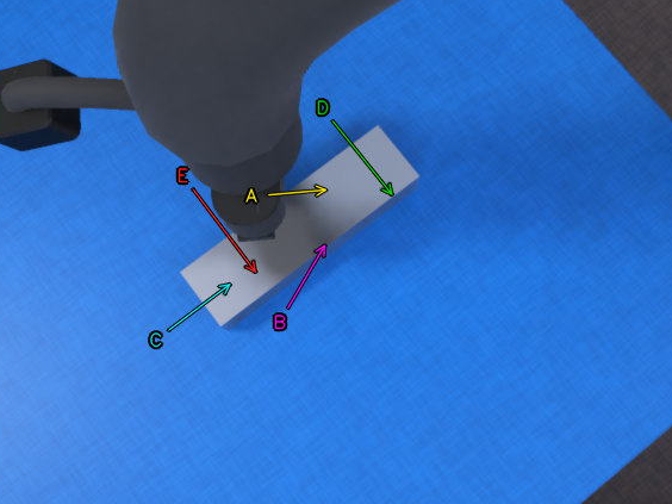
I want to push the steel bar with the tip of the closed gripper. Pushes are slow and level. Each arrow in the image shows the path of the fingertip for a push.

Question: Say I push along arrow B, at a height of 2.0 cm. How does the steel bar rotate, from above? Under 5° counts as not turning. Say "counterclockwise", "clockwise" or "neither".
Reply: neither
